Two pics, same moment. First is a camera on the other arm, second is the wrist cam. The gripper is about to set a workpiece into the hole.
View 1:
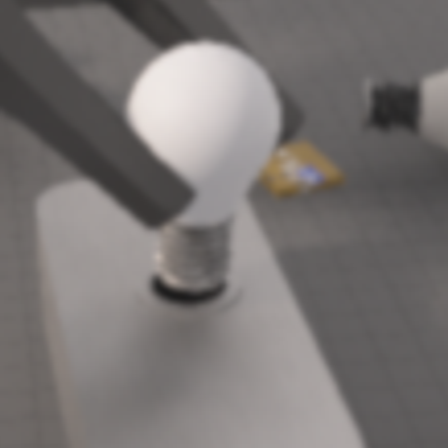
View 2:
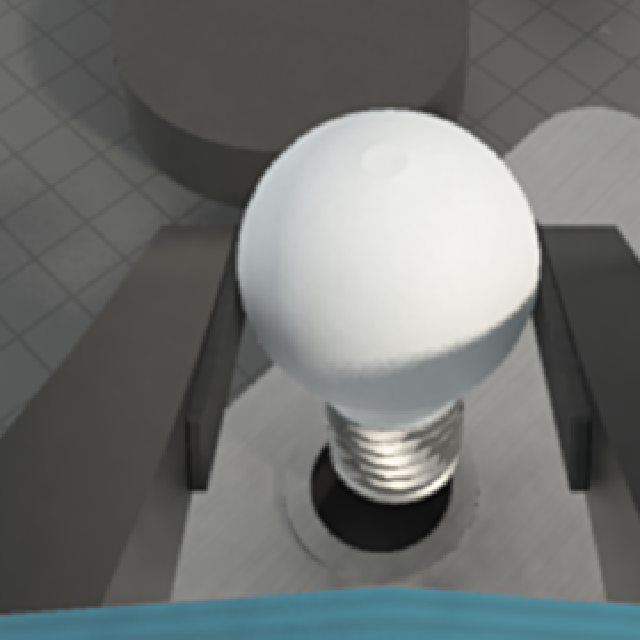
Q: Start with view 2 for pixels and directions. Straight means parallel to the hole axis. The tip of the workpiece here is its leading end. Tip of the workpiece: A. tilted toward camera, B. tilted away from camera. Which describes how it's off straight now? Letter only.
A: A
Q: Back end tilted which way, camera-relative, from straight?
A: Away from the camera.
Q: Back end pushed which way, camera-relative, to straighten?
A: Toward the camera.
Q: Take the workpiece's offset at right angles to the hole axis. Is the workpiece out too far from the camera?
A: Yes
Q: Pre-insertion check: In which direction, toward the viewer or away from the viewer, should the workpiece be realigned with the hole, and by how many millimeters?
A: Toward the viewer, 2.2 mm
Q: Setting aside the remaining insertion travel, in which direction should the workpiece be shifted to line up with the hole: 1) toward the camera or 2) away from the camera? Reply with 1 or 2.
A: 1
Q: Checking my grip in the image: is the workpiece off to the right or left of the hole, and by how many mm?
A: Right, 1.5 mm
